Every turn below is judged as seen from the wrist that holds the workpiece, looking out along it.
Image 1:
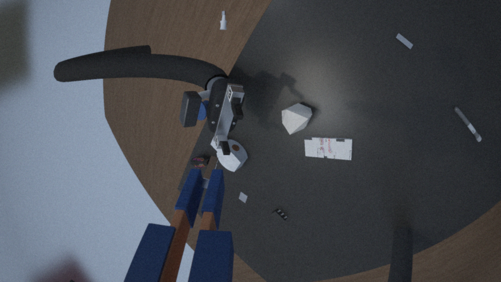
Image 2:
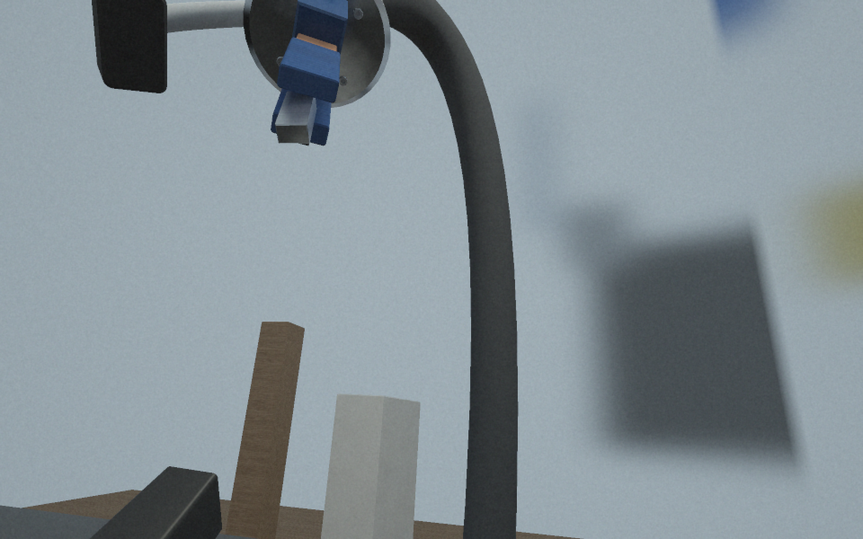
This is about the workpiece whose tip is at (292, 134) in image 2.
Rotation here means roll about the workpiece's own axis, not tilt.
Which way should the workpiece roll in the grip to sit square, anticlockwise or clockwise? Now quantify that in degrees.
Anticlockwise, 17 deg
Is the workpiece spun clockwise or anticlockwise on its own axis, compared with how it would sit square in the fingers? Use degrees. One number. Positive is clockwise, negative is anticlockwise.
+17
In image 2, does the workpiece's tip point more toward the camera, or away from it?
Toward
